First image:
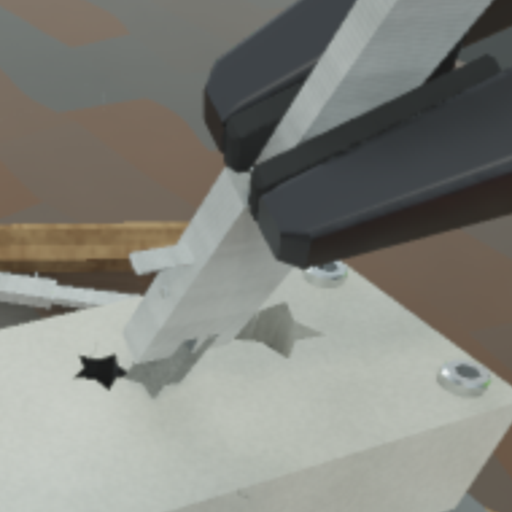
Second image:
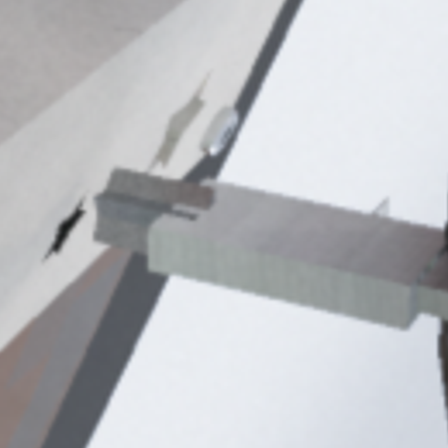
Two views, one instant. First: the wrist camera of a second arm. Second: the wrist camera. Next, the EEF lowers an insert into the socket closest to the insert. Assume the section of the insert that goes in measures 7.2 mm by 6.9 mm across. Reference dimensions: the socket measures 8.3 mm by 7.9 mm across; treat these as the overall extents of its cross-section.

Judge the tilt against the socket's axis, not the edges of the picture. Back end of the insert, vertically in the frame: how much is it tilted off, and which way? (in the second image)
18°, up
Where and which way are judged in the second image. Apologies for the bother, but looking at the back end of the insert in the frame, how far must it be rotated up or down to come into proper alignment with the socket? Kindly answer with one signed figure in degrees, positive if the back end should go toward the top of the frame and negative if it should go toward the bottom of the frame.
-18°
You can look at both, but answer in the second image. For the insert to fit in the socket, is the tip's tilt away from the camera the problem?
Yes
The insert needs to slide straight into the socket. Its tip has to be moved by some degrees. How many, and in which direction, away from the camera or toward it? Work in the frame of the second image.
15 degrees, toward the camera.
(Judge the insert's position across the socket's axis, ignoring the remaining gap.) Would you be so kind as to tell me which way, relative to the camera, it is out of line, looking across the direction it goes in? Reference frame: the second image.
Toward the camera
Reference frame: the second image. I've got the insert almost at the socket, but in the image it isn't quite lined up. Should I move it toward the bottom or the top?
bottom
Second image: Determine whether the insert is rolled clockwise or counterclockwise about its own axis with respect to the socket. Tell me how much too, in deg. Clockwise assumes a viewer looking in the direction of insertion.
Clockwise, 2 degrees
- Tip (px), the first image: (150, 373)
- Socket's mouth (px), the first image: (102, 370)
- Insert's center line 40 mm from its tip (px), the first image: (356, 92)
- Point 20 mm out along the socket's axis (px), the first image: (129, 219)
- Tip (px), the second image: (106, 206)
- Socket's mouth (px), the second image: (66, 229)
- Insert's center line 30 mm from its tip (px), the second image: (418, 277)
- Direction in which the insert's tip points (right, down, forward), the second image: [-0.88, -0.16, 0.44]
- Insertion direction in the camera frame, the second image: [-0.83, -0.50, 0.25]
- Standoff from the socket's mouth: 3 mm
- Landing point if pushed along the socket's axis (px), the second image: (77, 188)
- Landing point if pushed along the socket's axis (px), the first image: (144, 394)
